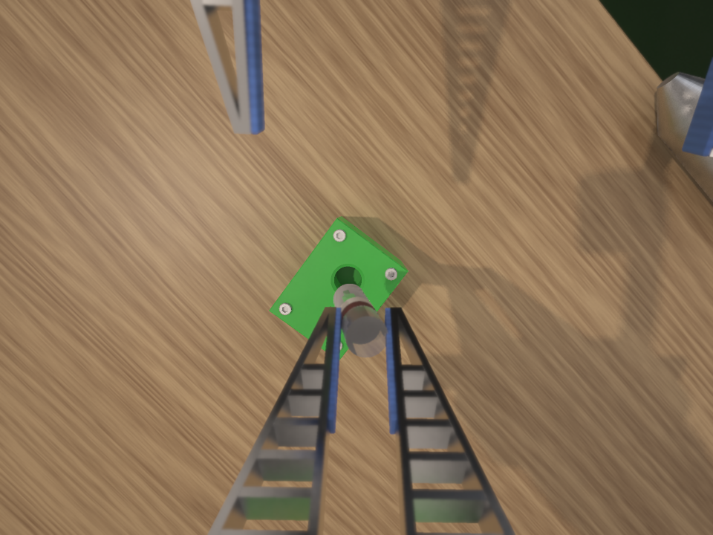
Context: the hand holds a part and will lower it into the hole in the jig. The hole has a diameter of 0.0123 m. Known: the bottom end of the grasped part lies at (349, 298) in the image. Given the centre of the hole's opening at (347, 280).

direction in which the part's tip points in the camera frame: [-0.13, -0.18, 0.98]
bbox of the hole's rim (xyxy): [333, 266, 361, 294]
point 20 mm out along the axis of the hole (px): (345, 288)
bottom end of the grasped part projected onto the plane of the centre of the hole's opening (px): (351, 280)
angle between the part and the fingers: 29°
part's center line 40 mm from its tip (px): (366, 336)
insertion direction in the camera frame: [0.02, -0.13, 0.99]

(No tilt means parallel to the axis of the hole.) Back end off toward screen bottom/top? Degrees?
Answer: Toward screen bottom, 3°
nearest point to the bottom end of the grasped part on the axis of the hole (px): (343, 298)

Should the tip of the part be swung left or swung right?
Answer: It should be swung right.

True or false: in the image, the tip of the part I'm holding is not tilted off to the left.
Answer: False

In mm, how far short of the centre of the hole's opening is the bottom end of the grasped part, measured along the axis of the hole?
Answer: Hard to tell when looking along the axis: about 35 to 55 mm. A side view would help.
